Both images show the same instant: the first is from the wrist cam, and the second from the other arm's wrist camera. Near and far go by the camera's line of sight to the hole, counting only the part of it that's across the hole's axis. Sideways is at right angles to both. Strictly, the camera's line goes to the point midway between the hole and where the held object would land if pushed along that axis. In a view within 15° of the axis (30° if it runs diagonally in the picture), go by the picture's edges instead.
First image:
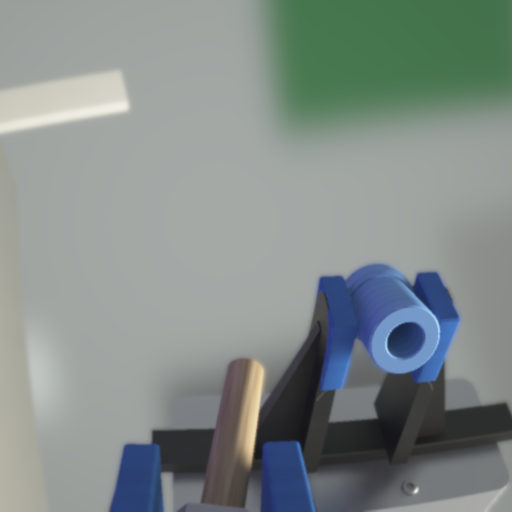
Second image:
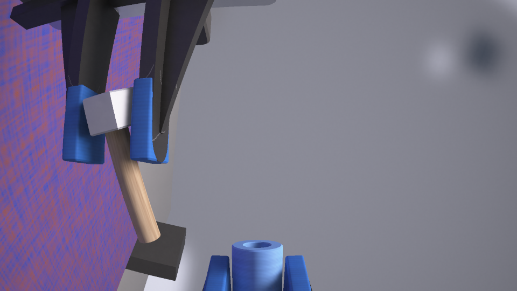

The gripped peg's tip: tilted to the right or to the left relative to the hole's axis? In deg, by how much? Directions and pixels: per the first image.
right, 18°
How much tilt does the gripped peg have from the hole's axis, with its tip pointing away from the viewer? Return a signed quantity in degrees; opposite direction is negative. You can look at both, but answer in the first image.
-12
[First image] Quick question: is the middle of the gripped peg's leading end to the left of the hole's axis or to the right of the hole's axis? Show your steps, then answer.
Tip at [245, 370], hole at [405, 340]
Gap along the axis ≈ 1.7 mm
Pushed straight in, it lands at [244, 366]
Its miss has a component of 157.2 px to the left
Scale that way ≈ 4.9 px/mm
Offset = 157.2 / 4.9 = 32.1 mm
So: left
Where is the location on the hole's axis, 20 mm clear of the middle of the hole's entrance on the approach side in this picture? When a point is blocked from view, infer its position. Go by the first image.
[442, 388]
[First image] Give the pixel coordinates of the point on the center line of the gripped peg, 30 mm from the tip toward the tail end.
[223, 500]
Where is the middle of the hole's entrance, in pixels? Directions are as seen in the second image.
[257, 244]
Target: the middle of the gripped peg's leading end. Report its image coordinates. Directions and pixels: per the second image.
[149, 237]
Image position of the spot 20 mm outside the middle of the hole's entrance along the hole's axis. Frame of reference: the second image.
[257, 181]
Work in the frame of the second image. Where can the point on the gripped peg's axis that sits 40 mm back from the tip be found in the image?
[112, 112]
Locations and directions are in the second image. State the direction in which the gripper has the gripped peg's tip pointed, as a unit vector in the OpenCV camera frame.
[0.20, 0.96, 0.19]
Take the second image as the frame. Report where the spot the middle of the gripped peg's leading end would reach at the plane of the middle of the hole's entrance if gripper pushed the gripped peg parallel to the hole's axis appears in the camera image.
[149, 242]
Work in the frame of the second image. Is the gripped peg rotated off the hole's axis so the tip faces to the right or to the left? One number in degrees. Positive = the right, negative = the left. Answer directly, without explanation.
15
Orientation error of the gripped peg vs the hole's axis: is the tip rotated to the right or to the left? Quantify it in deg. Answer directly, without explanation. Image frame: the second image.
right, 15°
